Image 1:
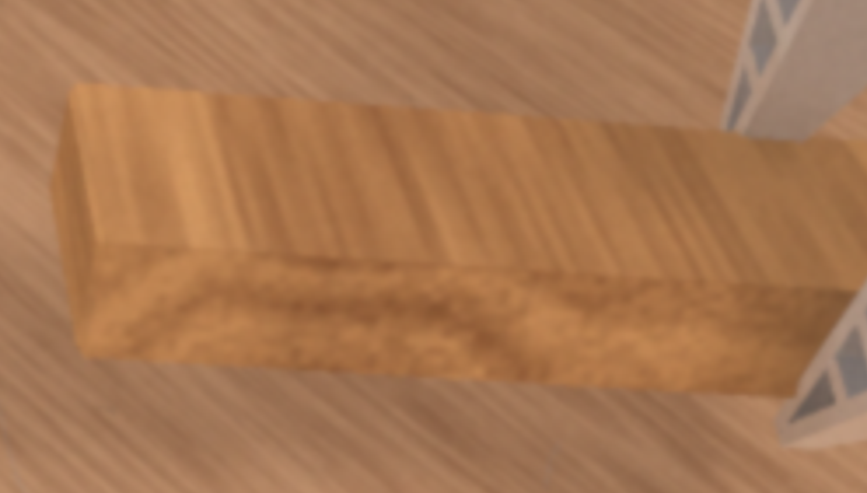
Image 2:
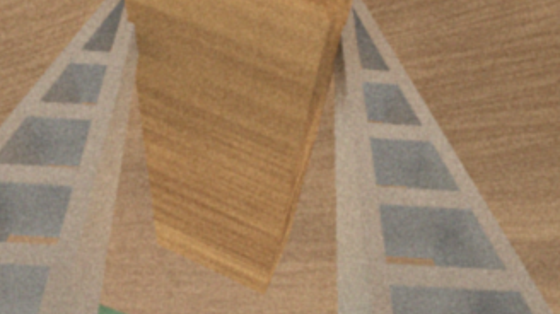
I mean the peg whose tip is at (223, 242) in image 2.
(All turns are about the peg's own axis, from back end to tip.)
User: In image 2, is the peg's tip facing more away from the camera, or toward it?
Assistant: Away

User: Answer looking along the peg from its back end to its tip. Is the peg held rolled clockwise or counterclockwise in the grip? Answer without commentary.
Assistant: Clockwise

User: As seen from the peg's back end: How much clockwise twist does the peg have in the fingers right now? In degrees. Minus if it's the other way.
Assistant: 22

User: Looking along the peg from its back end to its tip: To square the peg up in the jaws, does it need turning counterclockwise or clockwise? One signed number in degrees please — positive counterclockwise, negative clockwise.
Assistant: 22
